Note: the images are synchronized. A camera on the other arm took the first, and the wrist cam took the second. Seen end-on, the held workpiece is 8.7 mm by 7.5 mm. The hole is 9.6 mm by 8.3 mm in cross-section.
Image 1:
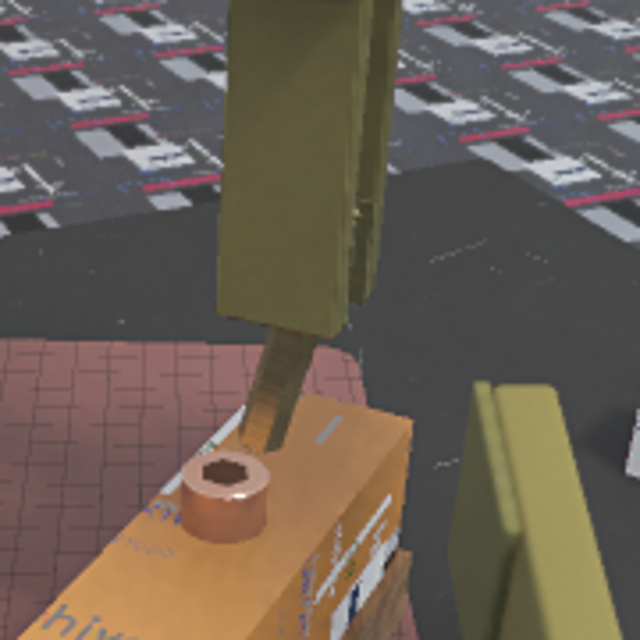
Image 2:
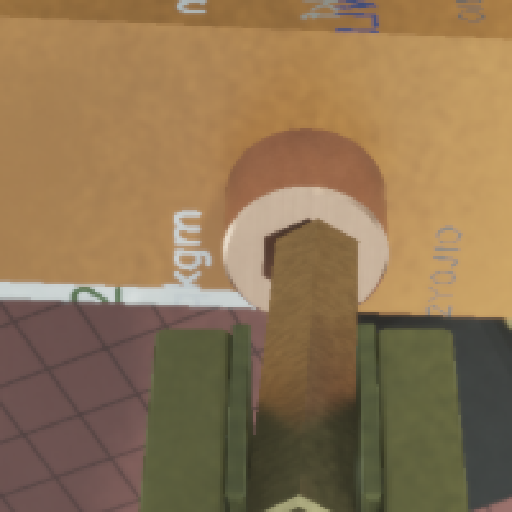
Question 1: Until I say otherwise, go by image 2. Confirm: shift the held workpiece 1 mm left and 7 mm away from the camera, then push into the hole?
No. Tilt the held workpiece's rear end 12° away from the camera, pivoting on its leading end. Twist it 3° clockwise, as seen from its rear end. Then make that move, and guide it straight in.
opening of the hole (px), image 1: (225, 472)
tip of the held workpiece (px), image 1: (258, 441)
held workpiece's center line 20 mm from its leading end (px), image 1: (289, 348)
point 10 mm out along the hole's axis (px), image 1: (227, 426)
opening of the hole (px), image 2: (305, 258)
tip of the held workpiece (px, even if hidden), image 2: (317, 259)
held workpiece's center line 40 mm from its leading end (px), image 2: (302, 487)
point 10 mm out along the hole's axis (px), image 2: (305, 321)
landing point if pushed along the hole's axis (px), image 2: (317, 203)
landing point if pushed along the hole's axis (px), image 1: (255, 484)
